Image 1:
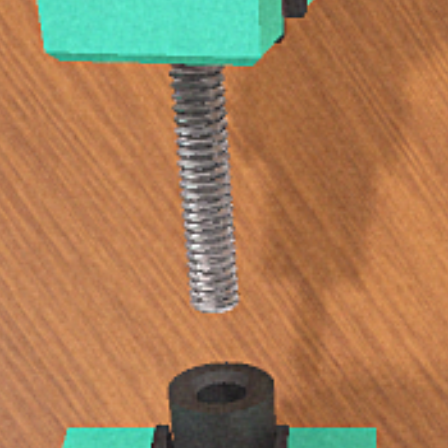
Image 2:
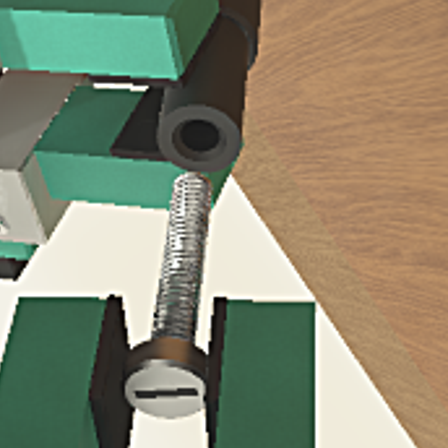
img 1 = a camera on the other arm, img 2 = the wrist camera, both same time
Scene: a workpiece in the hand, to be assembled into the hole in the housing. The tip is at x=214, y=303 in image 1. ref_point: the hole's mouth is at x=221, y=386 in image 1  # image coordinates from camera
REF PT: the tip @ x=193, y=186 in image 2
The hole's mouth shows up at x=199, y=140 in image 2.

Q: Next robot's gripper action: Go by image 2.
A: It's lined up and straight, so slide it straight in.
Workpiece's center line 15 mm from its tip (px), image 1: x=205, y=179
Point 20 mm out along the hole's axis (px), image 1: x=209, y=233
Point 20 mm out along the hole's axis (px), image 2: x=188, y=225
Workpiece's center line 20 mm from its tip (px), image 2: x=181, y=280
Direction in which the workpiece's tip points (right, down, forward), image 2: [0.02, -0.72, 0.69]
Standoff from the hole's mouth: 11.2 mm
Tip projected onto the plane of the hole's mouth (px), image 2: x=199, y=140
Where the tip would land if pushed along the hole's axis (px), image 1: x=221, y=386
